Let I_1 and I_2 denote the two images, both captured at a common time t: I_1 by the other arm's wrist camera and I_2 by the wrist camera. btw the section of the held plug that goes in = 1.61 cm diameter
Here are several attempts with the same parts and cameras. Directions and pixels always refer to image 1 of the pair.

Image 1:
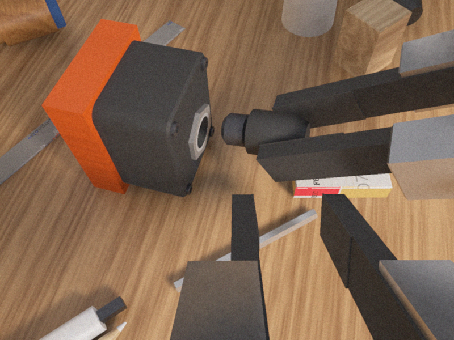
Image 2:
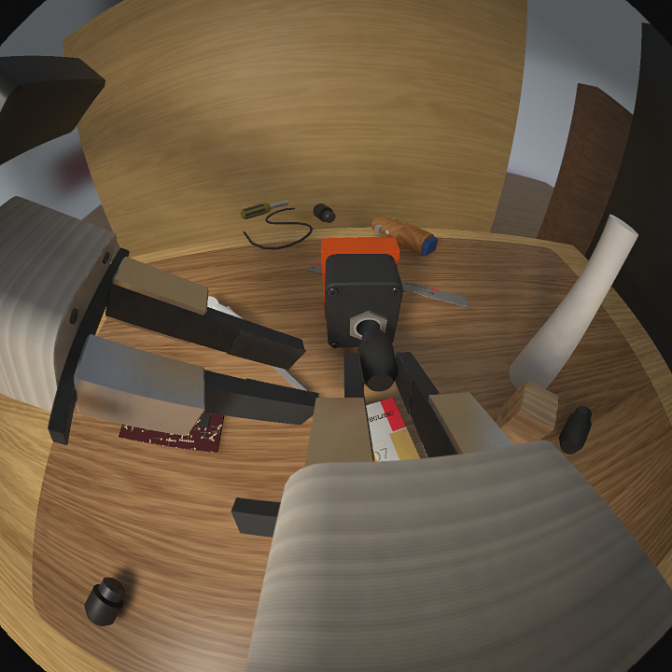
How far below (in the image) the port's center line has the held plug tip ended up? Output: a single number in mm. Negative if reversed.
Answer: -4.4

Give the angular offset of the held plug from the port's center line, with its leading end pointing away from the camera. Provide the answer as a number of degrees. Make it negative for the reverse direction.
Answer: +8

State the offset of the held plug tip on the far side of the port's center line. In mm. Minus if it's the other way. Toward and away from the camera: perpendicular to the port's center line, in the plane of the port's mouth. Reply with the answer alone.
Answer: -2.2
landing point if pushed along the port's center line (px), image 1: [203, 123]

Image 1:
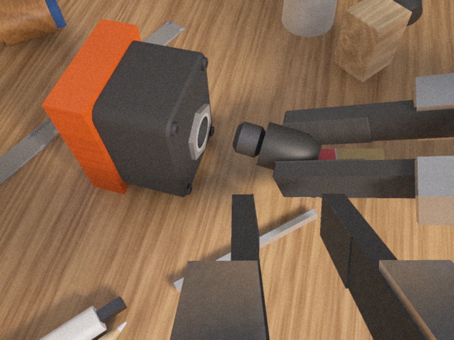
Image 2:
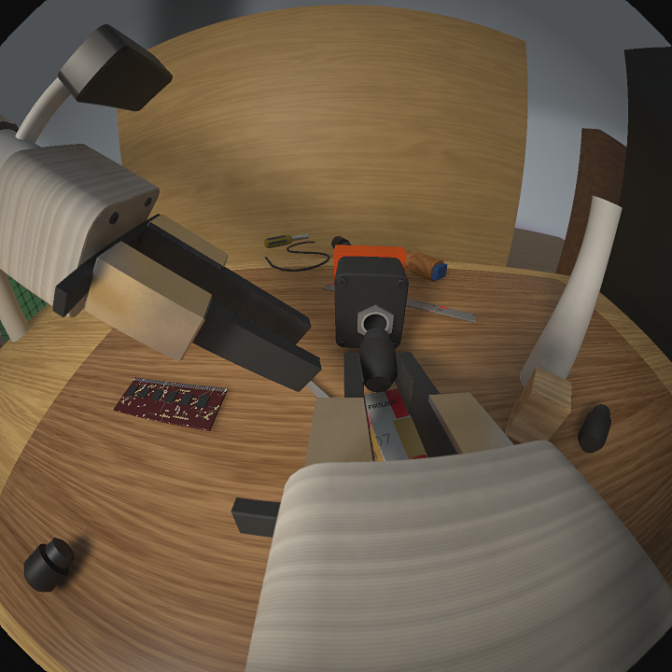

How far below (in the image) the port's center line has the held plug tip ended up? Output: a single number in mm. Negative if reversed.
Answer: -1.9

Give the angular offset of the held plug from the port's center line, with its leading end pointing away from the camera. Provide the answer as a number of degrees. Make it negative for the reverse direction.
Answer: -5

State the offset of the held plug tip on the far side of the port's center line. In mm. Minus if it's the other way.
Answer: -2.9
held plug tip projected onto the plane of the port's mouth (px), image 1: [202, 128]

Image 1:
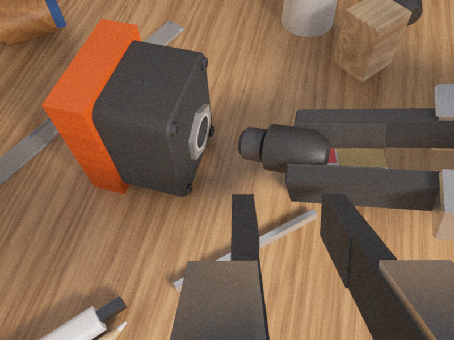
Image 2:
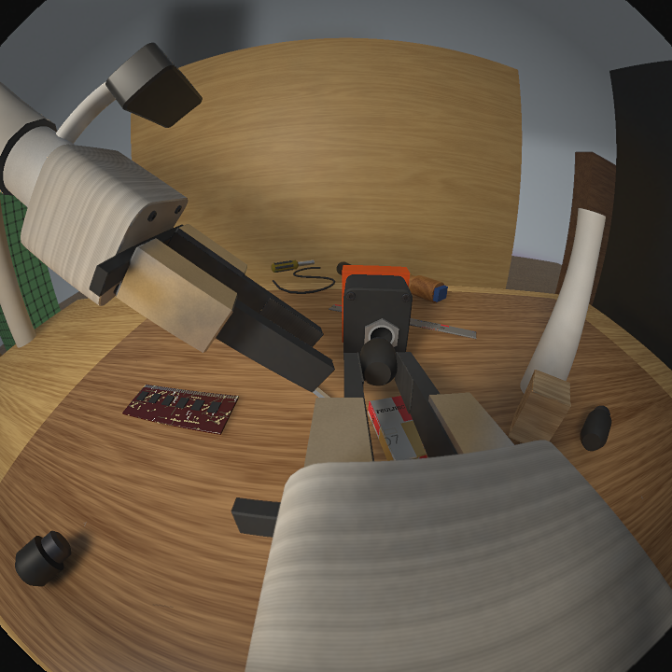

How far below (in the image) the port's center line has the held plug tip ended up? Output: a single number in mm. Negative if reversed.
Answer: +0.6

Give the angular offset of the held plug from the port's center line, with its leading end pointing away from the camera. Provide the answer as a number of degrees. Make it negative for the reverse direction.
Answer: +11

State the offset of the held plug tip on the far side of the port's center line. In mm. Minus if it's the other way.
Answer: -6.1
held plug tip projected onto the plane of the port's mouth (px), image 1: [199, 132]
